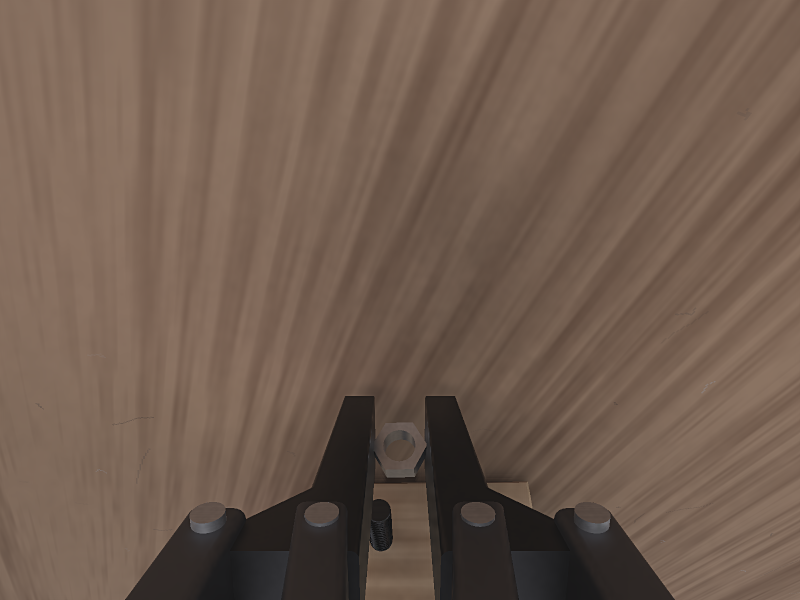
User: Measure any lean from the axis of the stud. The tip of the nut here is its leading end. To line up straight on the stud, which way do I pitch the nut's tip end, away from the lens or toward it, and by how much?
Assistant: Toward the lens, 11.0°
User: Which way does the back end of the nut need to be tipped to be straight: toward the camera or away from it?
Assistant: The back end needs to be tipped away from the camera.
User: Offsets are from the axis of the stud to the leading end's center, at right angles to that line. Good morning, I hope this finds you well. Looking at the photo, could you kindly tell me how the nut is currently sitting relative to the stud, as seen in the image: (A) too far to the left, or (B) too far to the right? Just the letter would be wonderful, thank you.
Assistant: B
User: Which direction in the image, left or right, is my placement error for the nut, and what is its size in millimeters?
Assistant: Right, 5.6 mm
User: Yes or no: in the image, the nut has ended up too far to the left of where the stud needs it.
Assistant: No
